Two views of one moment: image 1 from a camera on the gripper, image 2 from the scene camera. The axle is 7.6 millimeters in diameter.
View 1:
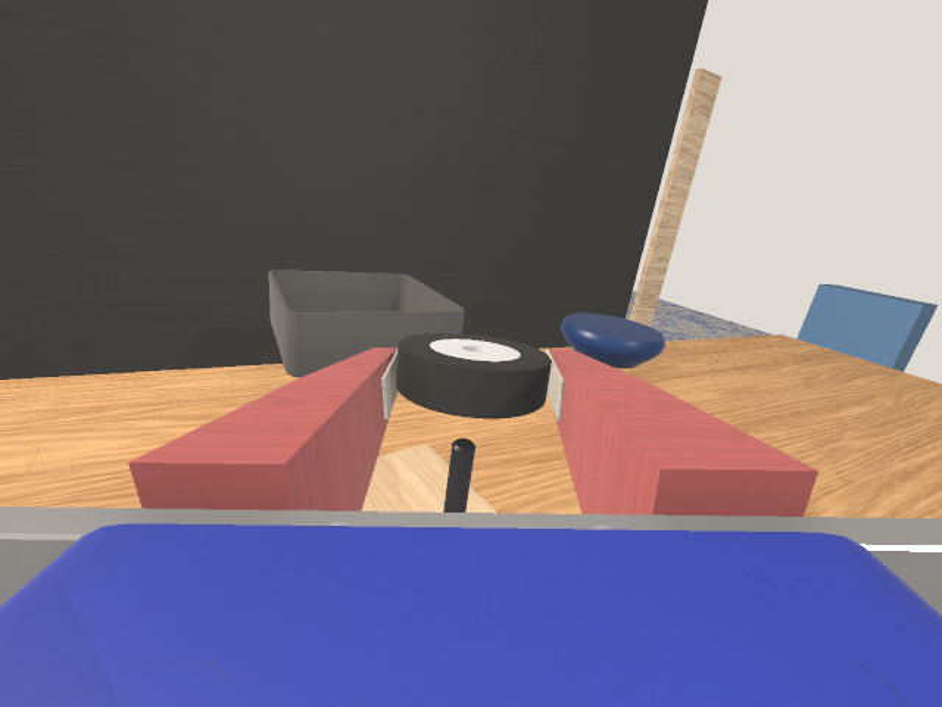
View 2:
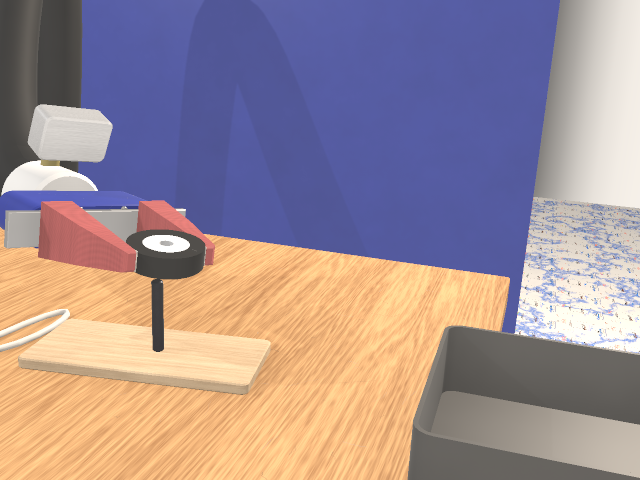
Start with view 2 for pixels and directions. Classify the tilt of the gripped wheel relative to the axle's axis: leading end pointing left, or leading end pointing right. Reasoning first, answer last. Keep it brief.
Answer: Leading end at (164, 263)
10 mm back along its center line: (165, 249)
If it were straight, that would be at (164, 248)
The difference has a component of 1.3 px right
At about 1.62 px/mm, that's 1.3 / 1.62 = 0.8 mm
Its tail end leans asin(0.8 / 10) = 5° that way, so its leading end points left
=> left
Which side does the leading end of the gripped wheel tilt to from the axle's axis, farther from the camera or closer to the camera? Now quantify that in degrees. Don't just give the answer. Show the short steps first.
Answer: If it were straight, the gripped wheel would be seen about 72° from end-on
It's seen about 67° from end-on
Its tail end leans 72 - 67 = 5° closer to the camera, so its leading end points farther from the camera
=> farther, 5°
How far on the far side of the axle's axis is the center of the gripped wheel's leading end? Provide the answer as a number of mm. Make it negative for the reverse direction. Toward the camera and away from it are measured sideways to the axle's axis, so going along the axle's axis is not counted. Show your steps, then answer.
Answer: View 2: leading end at (164, 263), axle at (157, 280)
View 1: leading end at (470, 390), axle at (464, 443)
Let g be the gap along the axis, d the offset away from view 2's camera, and s the offset to the right in view 2
s ≈ 4.9 mm
In view 2 it looks 10.4 mm out along the axis: 0.94 g + 0.33 d = 10.4
In view 1 it looks 17.1 mm out along the axis: 0.85 g - 0.47 d + 0.25 s = 17.1
Solving: g = 14.0 mm, d = -8.4 mm
=> -8.4
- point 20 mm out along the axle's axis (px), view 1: (472, 386)
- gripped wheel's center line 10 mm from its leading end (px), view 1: (473, 361)
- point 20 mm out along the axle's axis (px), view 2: (156, 251)
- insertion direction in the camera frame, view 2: [-0.05, 0.96, 0.28]
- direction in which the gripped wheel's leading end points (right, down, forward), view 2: [-0.15, 0.93, 0.34]
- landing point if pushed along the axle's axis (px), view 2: (165, 284)
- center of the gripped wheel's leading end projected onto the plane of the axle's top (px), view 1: (465, 427)
